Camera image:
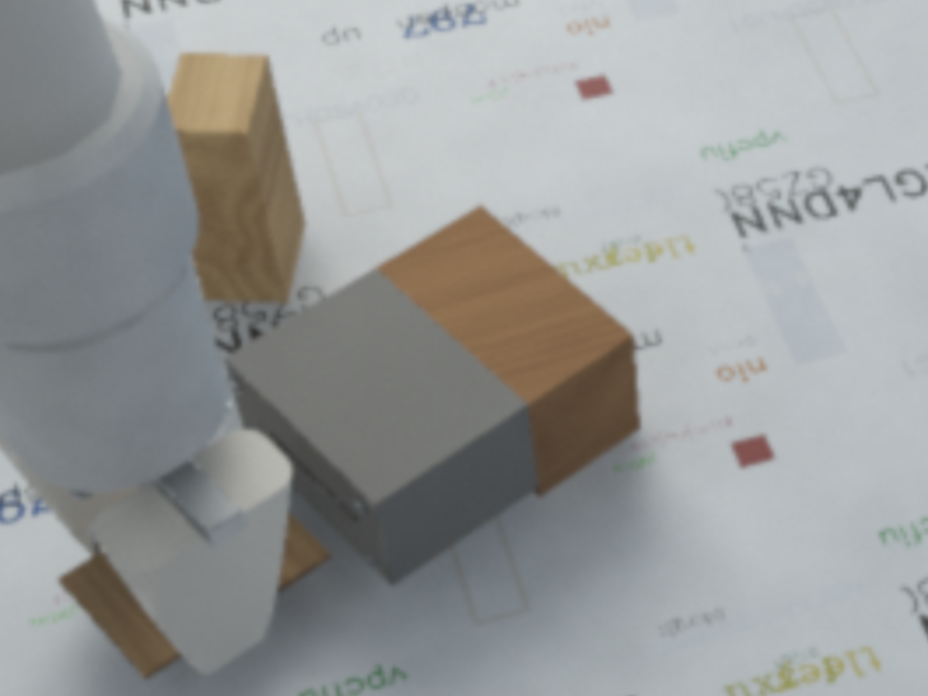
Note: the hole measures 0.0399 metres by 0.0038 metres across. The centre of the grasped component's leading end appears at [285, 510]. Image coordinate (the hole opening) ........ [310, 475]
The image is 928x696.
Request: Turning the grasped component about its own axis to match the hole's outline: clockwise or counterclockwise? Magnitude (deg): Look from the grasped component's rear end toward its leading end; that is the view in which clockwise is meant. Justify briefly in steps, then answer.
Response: Across its leading end, its midline runs from [242, 465] to [331, 555]
Matched to the hole, that would run from [241, 465] to [331, 555]
So it's rolled about 0°
Final answer: 0°
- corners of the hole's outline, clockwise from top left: [262, 424], [356, 517], [358, 527], [265, 434]
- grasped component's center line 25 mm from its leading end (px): [200, 564]
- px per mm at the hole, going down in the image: 4.0
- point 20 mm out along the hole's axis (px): [242, 518]
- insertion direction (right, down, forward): [0.72, -0.52, 0.46]
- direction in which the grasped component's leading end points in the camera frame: [0.72, -0.52, 0.46]
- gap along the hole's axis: 8.6 mm
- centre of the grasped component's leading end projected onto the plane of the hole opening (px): [314, 491]
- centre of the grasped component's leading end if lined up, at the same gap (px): [281, 493]
